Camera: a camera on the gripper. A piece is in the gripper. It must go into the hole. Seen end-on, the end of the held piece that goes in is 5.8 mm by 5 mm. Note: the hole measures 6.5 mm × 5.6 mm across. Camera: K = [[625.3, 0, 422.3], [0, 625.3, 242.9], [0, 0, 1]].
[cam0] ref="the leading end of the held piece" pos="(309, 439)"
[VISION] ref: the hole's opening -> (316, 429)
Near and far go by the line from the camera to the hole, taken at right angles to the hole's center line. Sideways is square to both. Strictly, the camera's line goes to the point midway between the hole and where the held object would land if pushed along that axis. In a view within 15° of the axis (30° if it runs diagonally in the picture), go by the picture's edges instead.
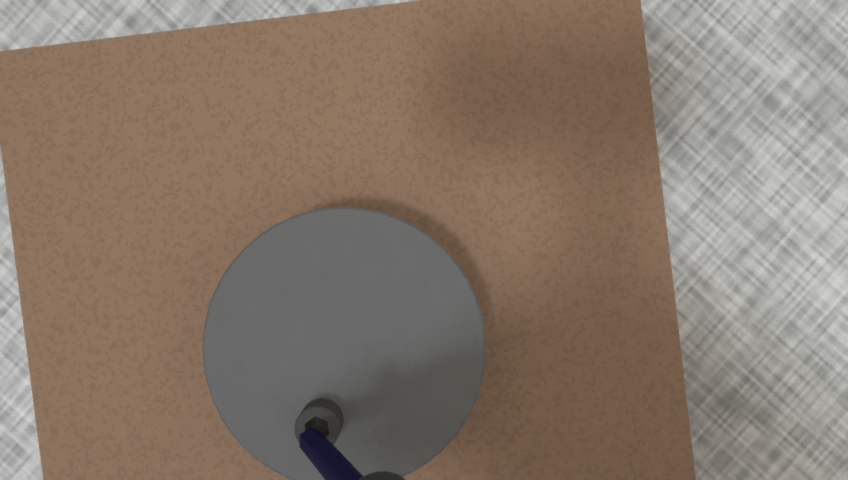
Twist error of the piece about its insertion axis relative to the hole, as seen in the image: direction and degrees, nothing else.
clockwise 7°
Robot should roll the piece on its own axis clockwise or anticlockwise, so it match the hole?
anticlockwise
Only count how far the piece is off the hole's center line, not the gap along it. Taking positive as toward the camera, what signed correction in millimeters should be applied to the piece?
+1.4 mm
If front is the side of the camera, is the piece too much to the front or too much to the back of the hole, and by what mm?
Too much to the back, 1.4 mm.
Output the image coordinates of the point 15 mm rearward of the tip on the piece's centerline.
(327, 459)
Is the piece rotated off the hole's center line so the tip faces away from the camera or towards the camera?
Away
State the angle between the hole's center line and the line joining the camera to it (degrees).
20
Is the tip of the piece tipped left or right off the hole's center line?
Left
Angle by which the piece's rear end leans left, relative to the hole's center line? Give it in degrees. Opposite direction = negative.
-21
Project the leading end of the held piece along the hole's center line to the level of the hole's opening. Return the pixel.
(312, 433)
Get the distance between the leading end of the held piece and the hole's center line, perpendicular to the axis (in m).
0.0014
